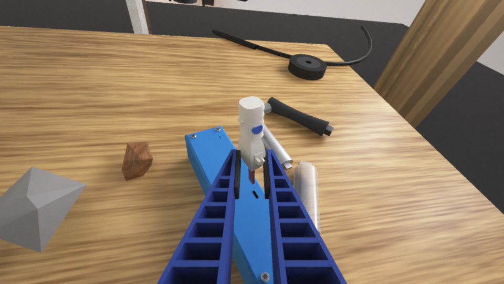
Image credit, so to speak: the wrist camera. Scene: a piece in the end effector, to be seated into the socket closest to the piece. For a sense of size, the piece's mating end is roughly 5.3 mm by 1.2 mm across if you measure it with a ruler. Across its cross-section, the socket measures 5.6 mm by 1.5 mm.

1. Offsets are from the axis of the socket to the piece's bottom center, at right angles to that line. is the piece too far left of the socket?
yes

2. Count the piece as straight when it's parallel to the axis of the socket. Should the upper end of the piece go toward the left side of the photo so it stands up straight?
No

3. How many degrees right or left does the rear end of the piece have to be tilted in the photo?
8° right.

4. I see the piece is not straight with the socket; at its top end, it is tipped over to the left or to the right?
It is tipped to the left.

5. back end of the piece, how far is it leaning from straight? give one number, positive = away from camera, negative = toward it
+3°

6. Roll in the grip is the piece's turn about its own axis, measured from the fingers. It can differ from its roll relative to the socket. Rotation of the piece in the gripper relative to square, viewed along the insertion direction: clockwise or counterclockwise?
Counterclockwise
